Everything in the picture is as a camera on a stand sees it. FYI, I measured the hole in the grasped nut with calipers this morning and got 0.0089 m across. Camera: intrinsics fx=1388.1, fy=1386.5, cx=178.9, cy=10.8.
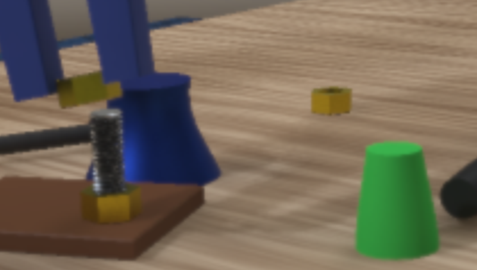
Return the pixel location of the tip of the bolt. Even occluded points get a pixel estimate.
(105, 112)
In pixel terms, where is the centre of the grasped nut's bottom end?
(91, 102)
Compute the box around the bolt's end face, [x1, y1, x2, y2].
[89, 108, 121, 115]
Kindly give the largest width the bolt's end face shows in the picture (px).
32
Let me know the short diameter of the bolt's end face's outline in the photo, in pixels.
7
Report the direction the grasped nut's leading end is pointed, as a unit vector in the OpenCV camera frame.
[0.21, 0.98, -0.02]
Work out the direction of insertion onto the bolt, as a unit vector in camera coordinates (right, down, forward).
[0.05, 0.99, 0.14]
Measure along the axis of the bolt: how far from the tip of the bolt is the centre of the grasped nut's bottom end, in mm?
4.4 mm
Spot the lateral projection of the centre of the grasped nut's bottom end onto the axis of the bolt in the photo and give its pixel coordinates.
(104, 94)
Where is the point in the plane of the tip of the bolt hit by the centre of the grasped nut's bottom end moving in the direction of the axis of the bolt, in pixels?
(92, 120)
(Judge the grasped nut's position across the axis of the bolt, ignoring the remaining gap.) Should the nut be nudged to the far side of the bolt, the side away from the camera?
Yes
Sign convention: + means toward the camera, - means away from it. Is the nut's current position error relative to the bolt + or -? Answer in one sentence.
The error is +.
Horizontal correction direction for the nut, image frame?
right
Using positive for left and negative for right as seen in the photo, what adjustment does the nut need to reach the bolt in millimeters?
-3.1 mm
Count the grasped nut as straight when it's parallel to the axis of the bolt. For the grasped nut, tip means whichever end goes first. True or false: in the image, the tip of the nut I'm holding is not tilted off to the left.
True
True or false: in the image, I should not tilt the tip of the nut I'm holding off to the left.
False
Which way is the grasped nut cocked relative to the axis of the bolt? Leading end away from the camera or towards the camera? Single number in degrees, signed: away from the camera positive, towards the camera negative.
-10
